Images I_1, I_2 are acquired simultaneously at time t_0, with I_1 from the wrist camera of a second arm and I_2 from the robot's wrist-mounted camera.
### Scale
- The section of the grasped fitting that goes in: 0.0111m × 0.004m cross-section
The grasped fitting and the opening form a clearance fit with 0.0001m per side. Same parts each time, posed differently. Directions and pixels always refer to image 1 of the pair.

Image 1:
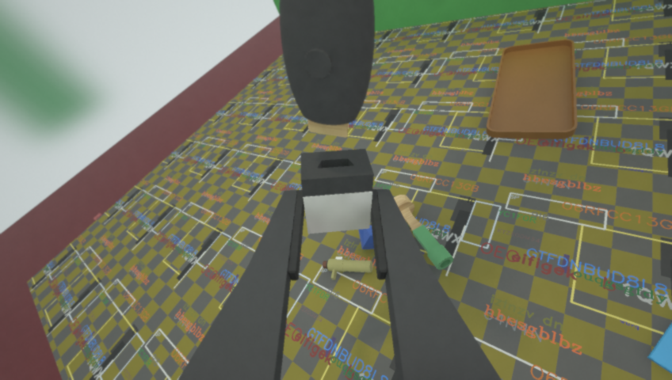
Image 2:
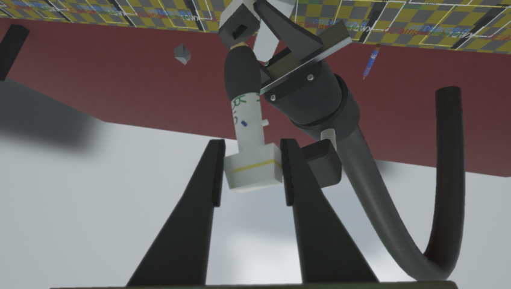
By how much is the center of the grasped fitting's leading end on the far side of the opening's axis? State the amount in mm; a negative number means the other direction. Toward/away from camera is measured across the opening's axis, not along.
-1

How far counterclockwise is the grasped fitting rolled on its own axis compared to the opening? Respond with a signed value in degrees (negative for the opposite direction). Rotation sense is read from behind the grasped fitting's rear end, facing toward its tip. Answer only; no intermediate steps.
-20

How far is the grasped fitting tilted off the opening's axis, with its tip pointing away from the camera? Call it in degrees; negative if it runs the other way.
9

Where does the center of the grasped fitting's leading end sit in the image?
(329, 130)

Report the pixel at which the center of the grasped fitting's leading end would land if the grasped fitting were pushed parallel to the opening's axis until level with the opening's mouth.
(331, 165)

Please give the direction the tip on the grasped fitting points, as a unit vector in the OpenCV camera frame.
[0.00, 0.65, 0.76]

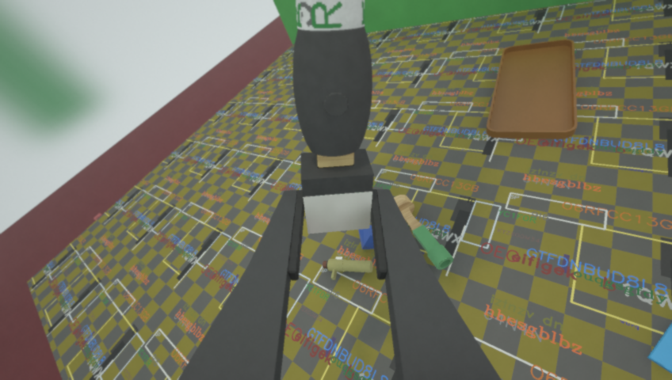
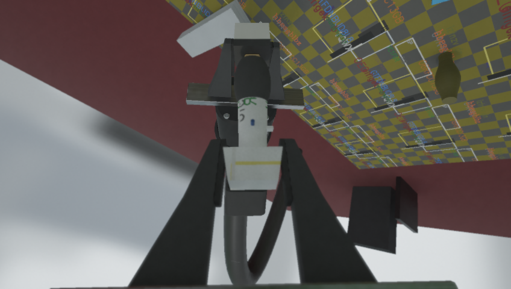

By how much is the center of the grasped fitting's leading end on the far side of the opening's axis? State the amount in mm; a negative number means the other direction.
0

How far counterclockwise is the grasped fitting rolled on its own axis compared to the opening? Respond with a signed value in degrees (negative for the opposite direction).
0

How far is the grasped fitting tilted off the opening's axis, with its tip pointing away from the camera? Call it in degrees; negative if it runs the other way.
0

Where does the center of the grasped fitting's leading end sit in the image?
(335, 162)

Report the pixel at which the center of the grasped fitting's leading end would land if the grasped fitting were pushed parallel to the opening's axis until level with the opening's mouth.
(335, 163)

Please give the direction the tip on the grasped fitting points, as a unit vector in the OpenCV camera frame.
[0.02, 0.76, 0.65]

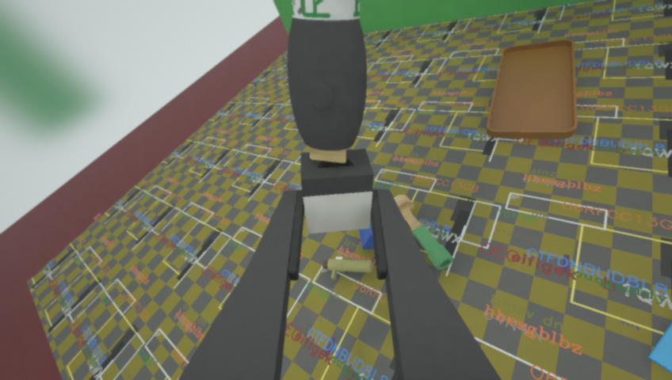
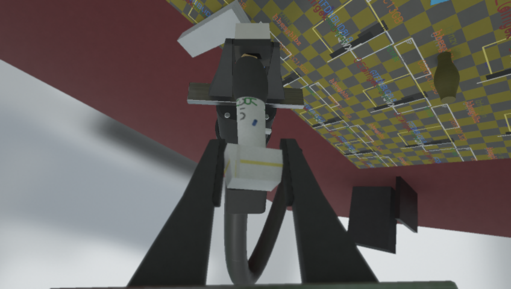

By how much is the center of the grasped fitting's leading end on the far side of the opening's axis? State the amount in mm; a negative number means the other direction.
0

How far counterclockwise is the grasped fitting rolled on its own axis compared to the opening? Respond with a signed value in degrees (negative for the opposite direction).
-16

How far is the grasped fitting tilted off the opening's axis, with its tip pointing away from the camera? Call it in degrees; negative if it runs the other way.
-1

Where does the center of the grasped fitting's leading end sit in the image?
(329, 157)

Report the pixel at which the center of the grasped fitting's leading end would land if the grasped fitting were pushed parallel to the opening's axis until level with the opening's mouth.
(329, 162)

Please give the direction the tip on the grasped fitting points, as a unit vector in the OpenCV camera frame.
[0.00, 0.77, 0.64]

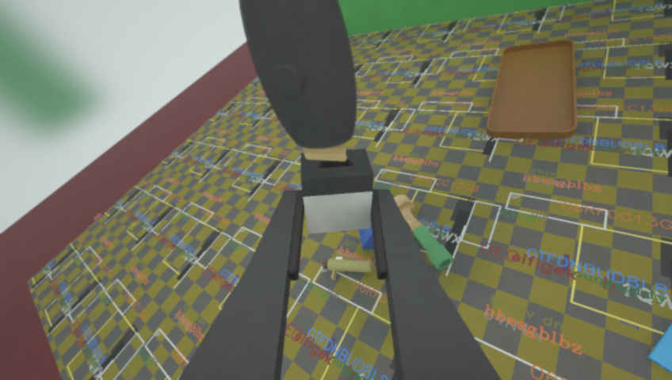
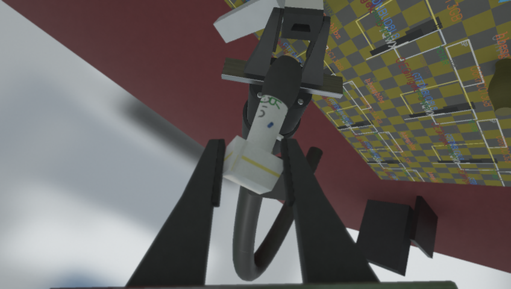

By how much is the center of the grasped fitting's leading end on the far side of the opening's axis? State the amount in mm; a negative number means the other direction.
-12

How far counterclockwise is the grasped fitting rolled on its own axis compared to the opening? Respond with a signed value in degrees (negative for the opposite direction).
-25

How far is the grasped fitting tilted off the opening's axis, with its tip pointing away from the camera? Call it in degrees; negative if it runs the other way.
1

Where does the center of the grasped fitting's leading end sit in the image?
(328, 155)

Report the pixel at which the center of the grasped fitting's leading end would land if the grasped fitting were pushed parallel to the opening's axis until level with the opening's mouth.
(329, 189)

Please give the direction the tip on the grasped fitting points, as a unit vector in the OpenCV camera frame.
[0.20, 0.73, 0.66]

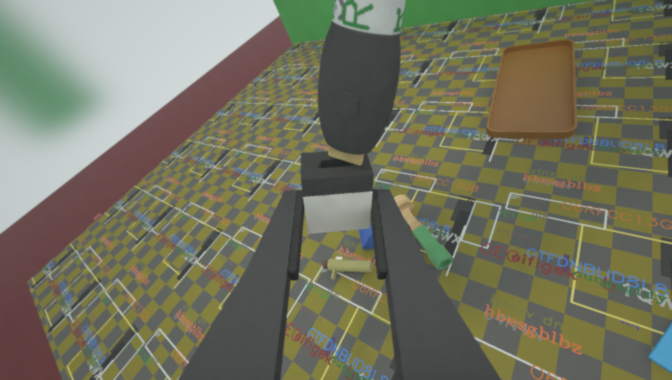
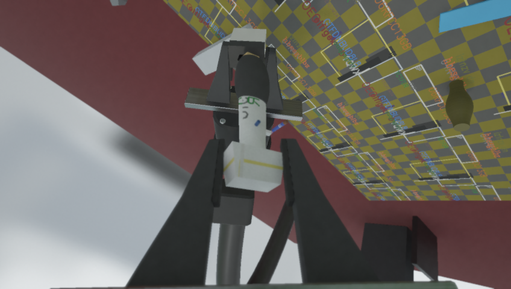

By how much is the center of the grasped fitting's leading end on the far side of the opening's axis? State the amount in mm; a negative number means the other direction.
2

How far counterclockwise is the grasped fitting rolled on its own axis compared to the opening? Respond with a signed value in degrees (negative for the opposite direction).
-26

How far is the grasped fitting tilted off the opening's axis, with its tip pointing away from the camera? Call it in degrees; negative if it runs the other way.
6

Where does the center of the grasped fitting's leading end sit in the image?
(346, 157)

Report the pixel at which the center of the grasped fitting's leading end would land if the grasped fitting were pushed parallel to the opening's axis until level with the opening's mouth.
(346, 159)

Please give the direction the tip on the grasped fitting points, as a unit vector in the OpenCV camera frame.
[-0.09, 0.68, 0.73]

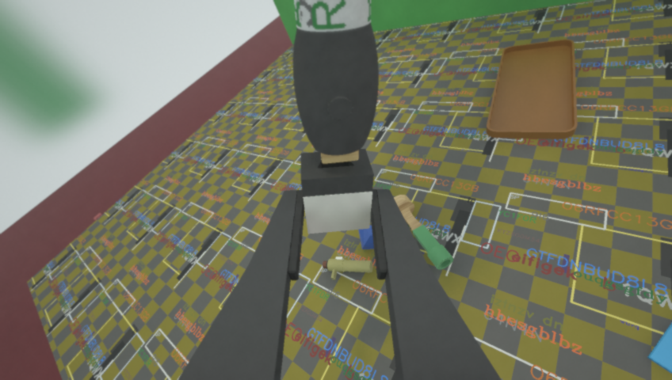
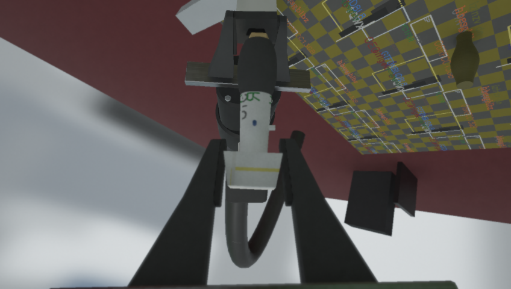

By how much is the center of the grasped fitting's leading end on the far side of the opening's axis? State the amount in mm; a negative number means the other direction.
0

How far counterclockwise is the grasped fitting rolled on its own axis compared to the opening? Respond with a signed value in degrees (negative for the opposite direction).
0

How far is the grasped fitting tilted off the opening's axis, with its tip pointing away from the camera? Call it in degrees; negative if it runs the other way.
9

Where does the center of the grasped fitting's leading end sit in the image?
(339, 157)

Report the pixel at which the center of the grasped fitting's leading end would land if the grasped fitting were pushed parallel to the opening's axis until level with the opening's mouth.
(339, 163)

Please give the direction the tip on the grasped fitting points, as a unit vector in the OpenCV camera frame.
[0.04, 0.65, 0.76]
